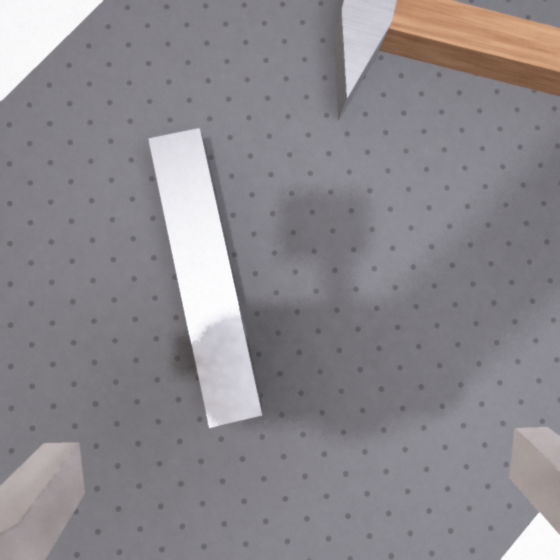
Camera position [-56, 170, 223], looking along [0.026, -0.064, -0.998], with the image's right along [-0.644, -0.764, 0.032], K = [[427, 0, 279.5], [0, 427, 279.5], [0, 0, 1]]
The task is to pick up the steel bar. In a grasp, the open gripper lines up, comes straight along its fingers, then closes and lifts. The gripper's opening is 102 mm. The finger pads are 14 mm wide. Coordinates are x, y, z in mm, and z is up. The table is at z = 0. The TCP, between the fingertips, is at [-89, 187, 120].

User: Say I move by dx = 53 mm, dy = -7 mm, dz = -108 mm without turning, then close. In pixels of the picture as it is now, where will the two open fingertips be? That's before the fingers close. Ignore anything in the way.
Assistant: [120, 291] and [327, 286]

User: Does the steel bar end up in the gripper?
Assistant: Yes

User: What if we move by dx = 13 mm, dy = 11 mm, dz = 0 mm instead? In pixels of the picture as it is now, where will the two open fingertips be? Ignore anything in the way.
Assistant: [8, 455] and [442, 441]

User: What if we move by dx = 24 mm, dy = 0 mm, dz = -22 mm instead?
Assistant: [63, 374] and [415, 365]

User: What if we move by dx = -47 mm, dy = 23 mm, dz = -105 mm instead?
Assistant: [202, 493] and [416, 486]

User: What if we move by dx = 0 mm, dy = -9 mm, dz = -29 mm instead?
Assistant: [147, 412] and [478, 402]

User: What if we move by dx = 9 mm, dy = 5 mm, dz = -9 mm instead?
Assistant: [60, 442] and [456, 429]
